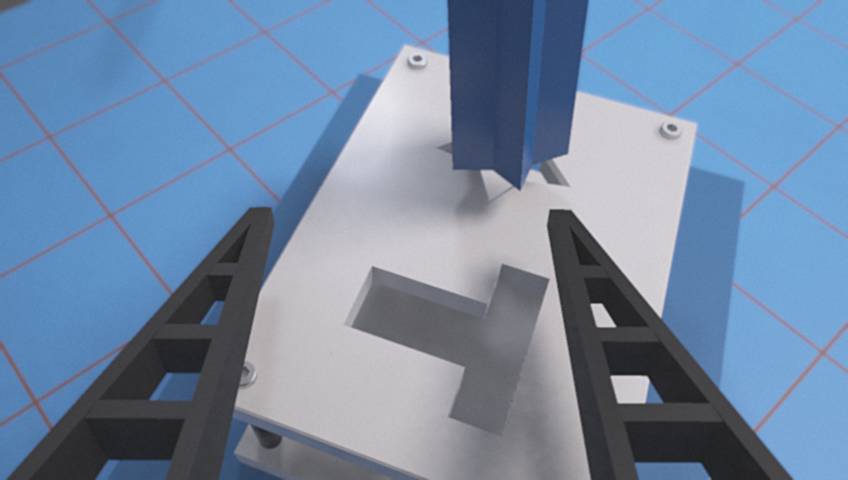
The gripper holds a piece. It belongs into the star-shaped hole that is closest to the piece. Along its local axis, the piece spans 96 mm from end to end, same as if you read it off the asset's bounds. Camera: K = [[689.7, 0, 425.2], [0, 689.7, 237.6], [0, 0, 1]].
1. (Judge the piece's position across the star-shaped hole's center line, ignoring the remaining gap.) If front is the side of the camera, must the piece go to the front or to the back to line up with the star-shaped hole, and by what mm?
To the back, 5.0 mm.

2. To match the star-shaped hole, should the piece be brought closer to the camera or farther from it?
Farther

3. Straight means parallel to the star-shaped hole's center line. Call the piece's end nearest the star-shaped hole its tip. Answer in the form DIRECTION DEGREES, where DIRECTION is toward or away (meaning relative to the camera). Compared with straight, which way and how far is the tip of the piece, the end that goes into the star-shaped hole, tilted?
toward 6

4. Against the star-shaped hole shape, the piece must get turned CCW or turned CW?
CW

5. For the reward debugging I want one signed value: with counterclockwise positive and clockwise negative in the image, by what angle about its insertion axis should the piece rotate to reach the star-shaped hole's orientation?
-28°

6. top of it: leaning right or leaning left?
left

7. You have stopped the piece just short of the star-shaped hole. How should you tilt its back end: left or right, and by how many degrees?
Right, 6°
